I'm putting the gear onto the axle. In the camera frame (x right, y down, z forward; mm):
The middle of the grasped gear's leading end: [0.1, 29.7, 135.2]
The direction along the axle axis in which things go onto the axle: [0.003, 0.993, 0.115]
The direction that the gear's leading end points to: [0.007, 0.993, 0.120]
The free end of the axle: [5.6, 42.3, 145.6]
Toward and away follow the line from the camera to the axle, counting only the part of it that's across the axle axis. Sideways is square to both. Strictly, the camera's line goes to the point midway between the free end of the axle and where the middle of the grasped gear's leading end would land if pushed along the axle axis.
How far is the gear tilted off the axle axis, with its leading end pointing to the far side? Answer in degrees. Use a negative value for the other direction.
0.3
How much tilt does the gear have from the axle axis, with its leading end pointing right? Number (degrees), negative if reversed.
0.2
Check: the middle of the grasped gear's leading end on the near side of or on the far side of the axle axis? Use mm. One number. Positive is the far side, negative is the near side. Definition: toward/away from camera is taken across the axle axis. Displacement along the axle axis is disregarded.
-9.0
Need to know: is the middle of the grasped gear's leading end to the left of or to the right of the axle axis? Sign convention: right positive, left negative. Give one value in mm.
-5.3
